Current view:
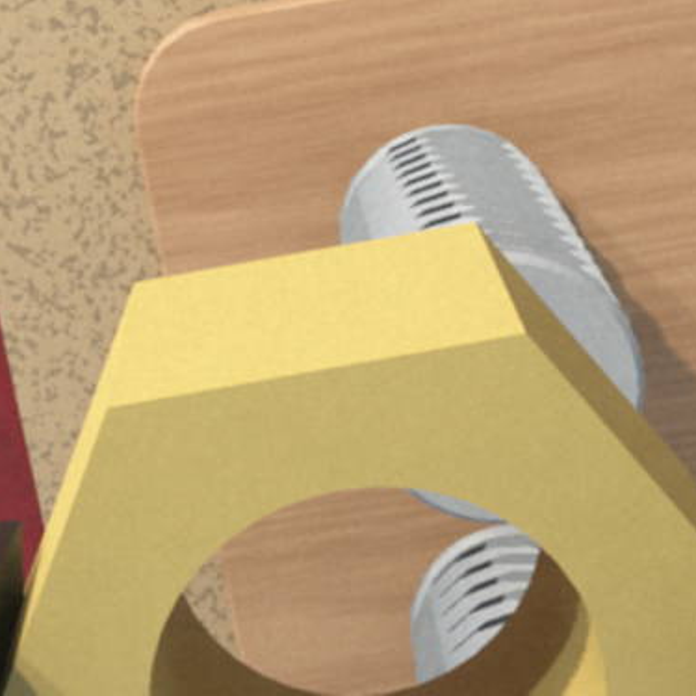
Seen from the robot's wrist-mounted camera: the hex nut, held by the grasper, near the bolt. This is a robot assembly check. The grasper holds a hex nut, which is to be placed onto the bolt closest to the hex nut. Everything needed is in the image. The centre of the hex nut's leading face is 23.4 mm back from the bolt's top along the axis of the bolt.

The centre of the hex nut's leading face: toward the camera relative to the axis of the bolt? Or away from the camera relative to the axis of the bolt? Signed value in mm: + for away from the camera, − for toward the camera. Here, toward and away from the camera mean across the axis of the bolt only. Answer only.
-2.8
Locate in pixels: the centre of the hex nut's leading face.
(355, 524)
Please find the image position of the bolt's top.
(502, 393)
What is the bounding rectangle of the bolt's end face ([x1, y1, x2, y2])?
[367, 263, 637, 519]
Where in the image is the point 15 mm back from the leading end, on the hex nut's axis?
(371, 647)
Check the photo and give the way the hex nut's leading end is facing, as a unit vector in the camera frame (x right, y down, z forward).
[-0.02, -0.17, 0.98]
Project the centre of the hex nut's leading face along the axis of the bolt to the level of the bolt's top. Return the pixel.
(344, 390)
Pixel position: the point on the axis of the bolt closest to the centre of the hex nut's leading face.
(547, 527)
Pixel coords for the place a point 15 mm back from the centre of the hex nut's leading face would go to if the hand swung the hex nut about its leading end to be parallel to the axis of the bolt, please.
(365, 645)
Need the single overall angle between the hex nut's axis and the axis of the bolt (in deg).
1.3°
